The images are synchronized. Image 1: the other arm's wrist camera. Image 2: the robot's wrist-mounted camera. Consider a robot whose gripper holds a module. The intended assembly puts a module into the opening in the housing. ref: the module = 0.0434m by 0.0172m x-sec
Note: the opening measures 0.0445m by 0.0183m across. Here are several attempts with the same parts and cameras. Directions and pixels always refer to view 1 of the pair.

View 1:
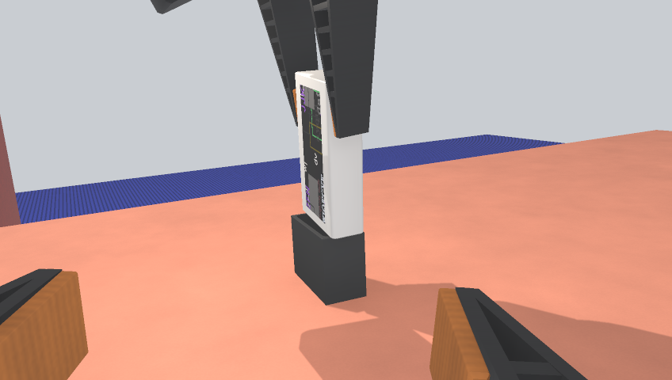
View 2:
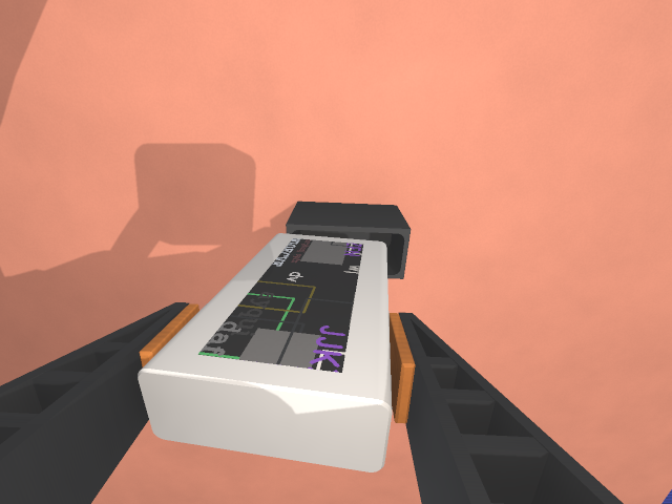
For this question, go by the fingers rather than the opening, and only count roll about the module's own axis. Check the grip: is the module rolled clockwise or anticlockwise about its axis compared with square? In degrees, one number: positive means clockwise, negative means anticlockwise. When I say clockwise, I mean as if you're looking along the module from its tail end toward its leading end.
0

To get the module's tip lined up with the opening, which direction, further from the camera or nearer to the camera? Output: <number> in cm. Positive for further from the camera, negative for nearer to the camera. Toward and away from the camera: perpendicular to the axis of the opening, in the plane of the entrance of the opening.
0.62

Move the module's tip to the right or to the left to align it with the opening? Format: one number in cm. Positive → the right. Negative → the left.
-0.33

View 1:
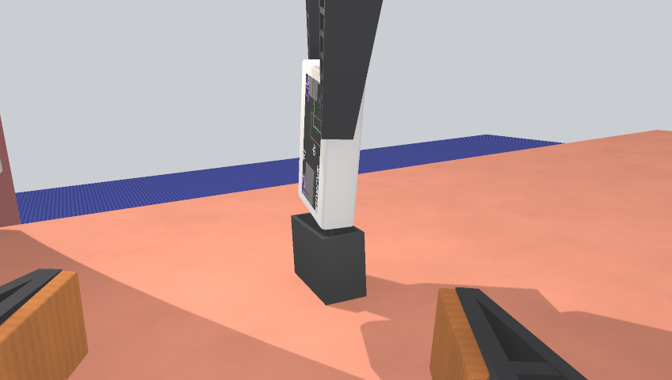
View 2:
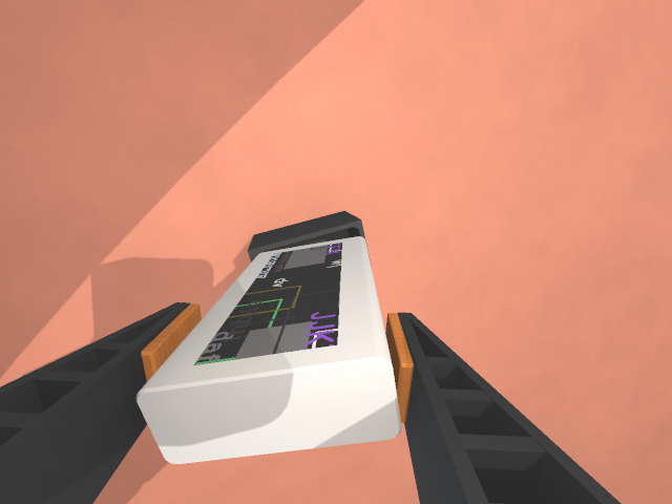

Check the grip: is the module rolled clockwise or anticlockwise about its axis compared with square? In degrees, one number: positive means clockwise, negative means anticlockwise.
-12

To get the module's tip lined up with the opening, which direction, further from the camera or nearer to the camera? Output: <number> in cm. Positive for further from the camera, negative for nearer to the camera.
0.03

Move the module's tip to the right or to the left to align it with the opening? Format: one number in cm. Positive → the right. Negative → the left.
0.00

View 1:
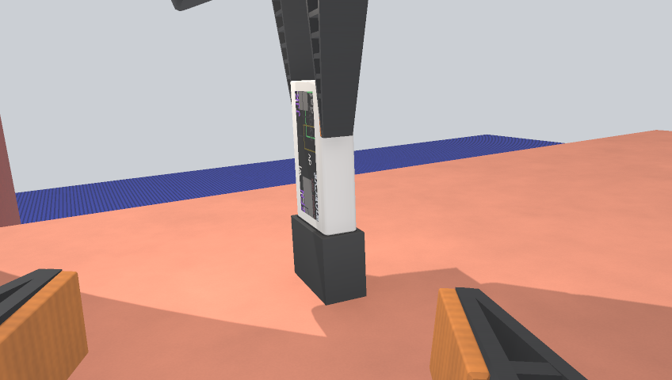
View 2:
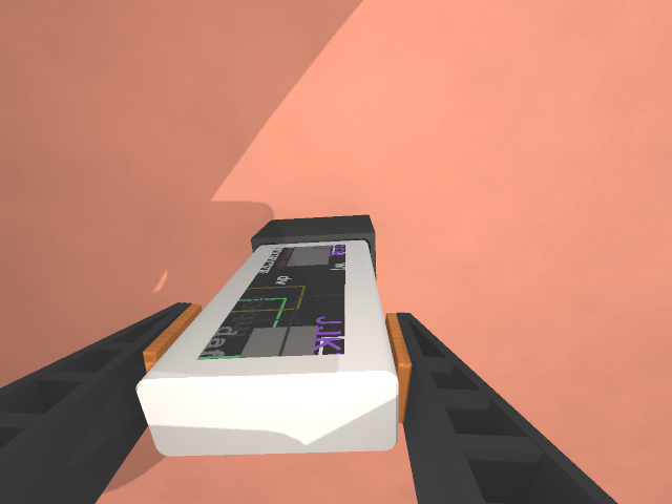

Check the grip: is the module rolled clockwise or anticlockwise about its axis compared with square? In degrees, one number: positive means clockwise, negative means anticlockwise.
-6

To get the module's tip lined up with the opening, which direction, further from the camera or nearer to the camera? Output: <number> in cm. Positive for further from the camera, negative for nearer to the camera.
0.03

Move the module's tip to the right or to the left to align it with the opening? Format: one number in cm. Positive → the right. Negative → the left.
-0.01

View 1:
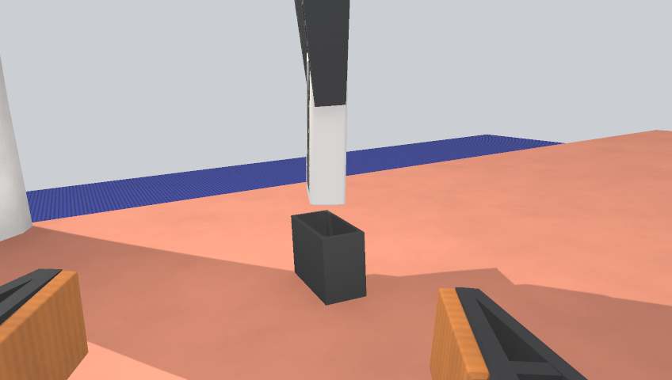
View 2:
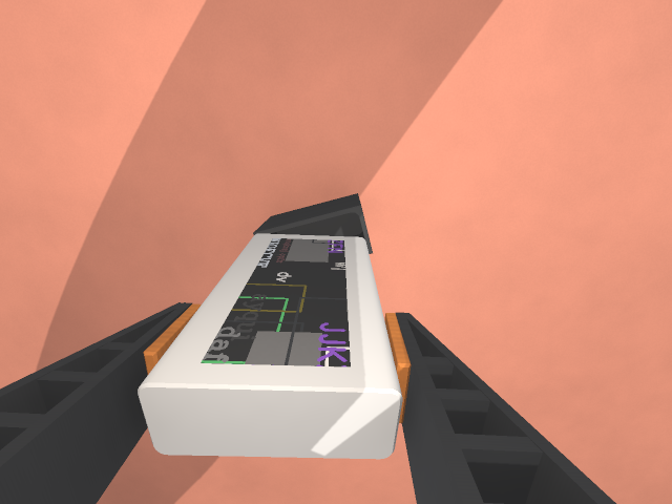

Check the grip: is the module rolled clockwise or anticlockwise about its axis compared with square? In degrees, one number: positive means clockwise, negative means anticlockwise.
0

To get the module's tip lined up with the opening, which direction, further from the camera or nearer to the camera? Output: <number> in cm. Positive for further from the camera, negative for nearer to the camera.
0.00

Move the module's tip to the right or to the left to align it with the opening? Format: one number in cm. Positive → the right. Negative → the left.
-0.03

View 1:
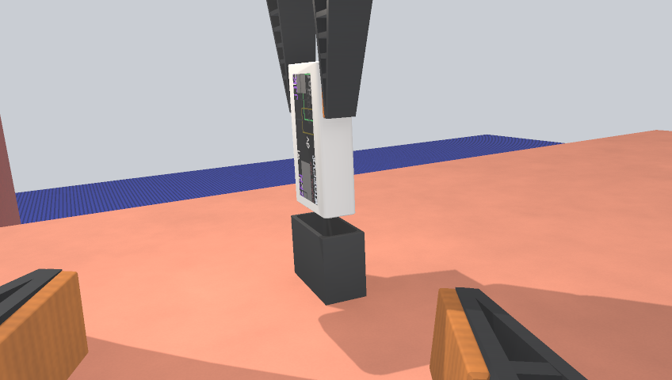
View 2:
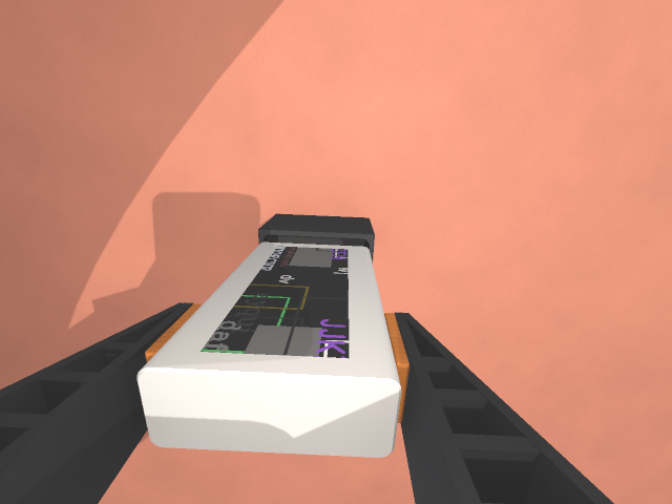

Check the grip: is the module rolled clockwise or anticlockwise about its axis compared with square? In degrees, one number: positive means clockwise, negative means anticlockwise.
0

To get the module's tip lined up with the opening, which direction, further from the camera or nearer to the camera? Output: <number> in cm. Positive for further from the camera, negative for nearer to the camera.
0.00

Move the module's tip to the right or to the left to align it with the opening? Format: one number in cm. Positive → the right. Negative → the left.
0.00
